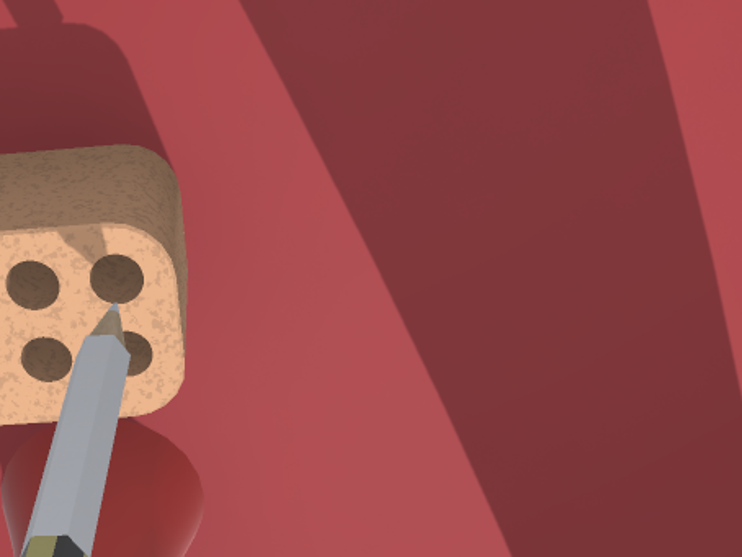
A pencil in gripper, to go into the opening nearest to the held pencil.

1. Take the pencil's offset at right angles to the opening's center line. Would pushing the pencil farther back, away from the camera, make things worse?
Yes
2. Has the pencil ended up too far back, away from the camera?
Yes
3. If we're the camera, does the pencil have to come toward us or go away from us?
toward us
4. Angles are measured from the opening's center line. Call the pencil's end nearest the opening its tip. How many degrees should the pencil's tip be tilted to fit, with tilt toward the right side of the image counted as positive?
-2°
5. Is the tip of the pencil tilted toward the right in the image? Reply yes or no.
yes
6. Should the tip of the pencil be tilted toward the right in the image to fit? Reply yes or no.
no
